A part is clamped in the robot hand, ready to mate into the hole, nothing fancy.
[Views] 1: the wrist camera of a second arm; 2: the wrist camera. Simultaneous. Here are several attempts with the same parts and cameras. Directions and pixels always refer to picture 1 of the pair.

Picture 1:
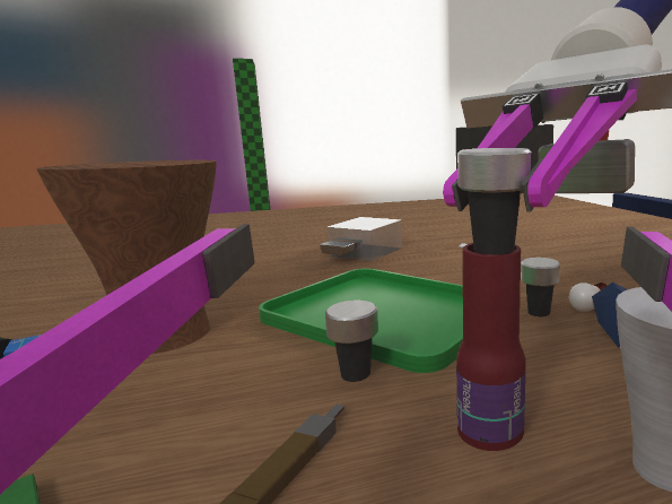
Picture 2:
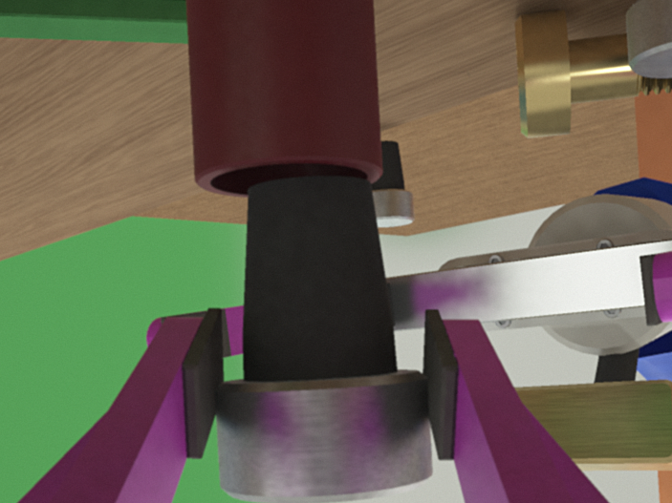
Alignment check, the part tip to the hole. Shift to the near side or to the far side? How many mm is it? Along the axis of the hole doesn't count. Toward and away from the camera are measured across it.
far side, 4 mm
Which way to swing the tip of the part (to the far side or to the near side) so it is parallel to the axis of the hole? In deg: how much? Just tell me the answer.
near side, 2°
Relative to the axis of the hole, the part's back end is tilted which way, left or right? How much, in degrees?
0°
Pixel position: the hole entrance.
[491, 247]
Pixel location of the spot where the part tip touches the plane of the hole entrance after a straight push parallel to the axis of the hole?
[494, 250]

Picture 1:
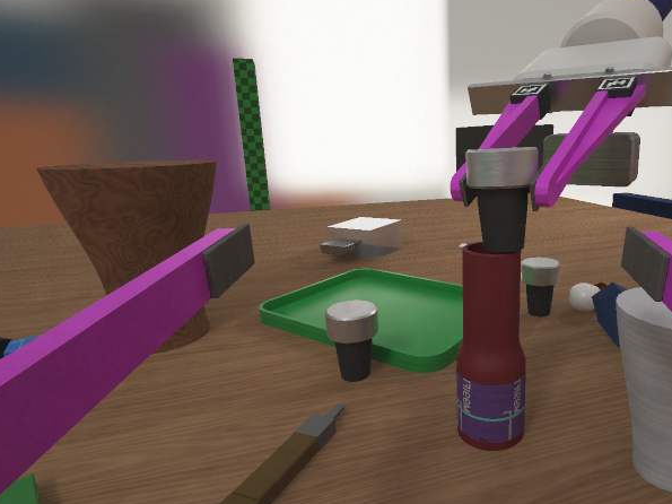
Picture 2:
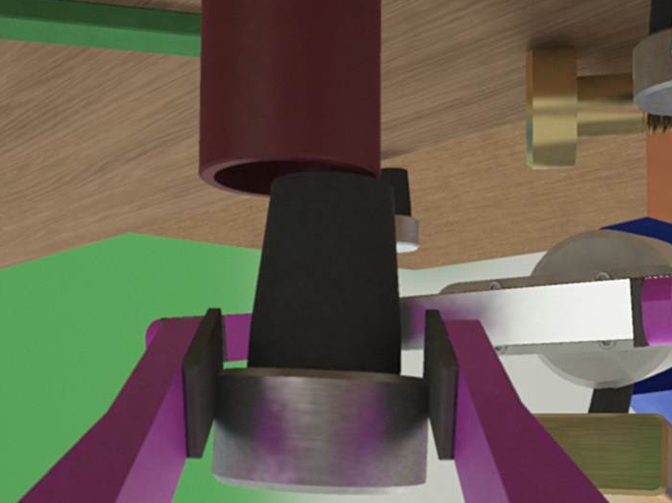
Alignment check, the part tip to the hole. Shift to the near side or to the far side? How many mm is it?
far side, 3 mm
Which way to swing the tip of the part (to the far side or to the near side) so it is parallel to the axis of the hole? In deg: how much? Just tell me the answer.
far side, 1°
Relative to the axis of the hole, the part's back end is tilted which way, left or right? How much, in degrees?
left, 2°
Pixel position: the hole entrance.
[491, 247]
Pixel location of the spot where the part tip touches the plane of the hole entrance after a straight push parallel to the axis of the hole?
[503, 249]

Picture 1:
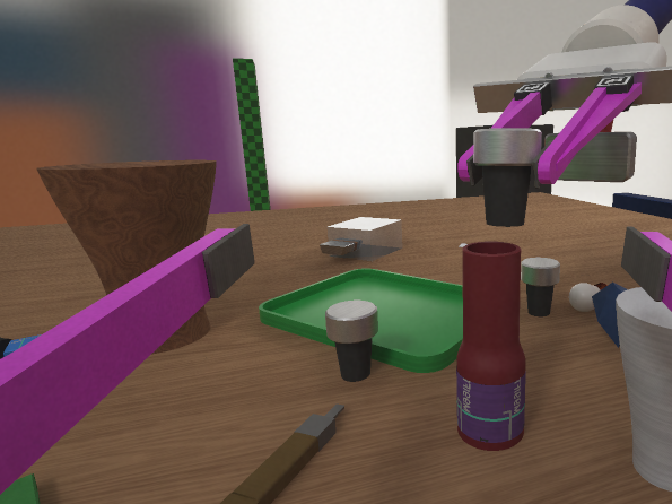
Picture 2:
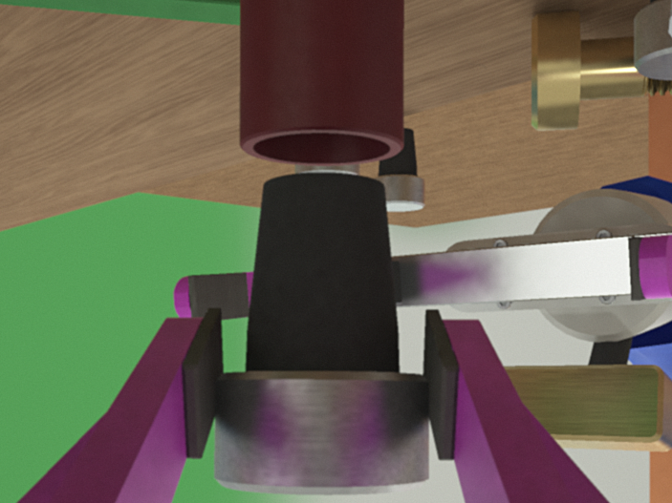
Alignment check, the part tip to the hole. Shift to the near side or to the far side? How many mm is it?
near side, 11 mm
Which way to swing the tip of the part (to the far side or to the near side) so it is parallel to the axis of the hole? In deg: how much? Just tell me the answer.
far side, 3°
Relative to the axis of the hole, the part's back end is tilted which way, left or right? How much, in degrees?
right, 1°
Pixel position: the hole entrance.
[491, 247]
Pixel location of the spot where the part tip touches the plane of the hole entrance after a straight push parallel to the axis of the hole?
[504, 241]

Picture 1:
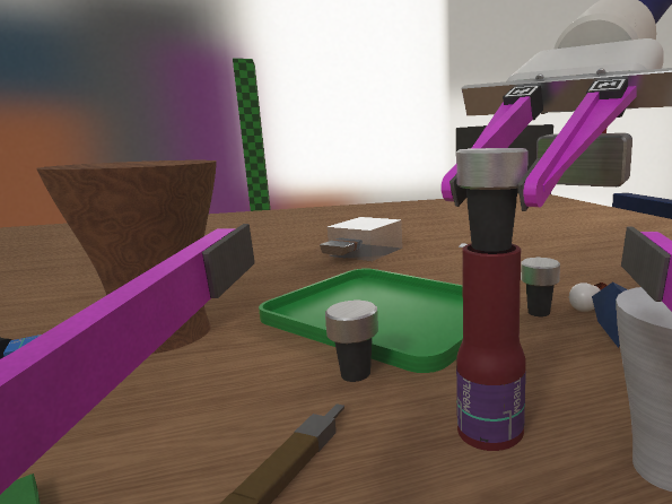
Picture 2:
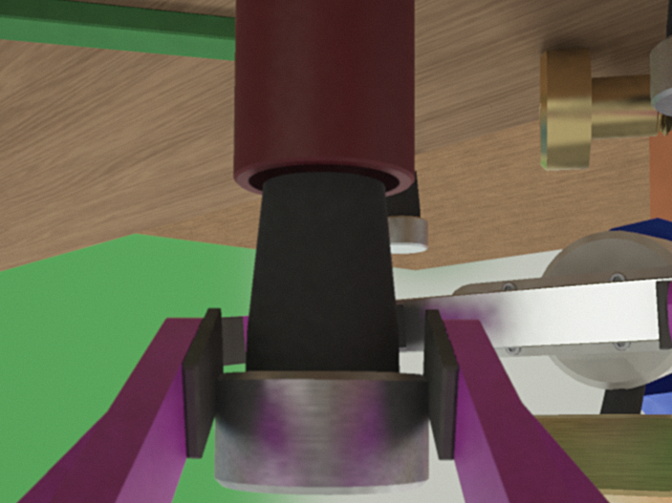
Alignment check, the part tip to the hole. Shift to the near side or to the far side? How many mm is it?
0 mm
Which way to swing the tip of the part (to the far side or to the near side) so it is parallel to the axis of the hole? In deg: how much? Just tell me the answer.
0°
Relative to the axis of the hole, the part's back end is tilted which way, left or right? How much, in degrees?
0°
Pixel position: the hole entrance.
[491, 247]
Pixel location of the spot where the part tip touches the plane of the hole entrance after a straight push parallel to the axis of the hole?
[491, 247]

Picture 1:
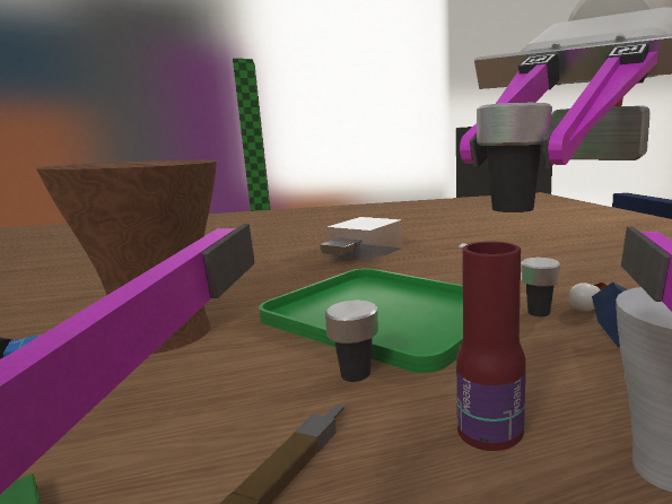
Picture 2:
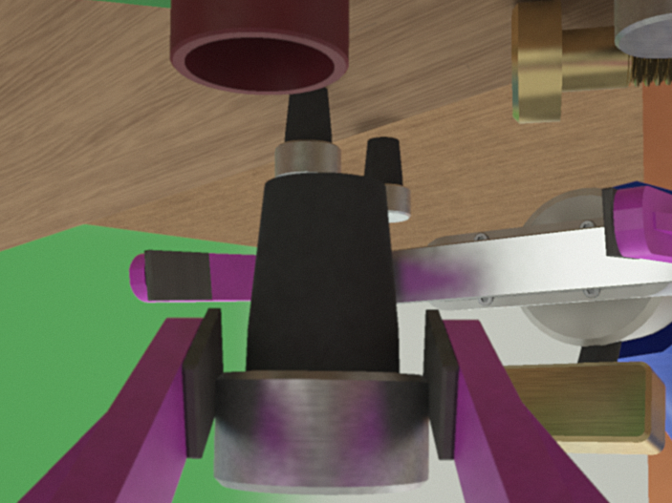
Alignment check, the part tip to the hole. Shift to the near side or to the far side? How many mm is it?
far side, 3 mm
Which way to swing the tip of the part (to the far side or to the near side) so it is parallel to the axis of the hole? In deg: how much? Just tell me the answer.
0°
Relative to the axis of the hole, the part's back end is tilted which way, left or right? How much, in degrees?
0°
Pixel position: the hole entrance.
[491, 247]
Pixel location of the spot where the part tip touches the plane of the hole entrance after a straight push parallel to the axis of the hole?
[512, 249]
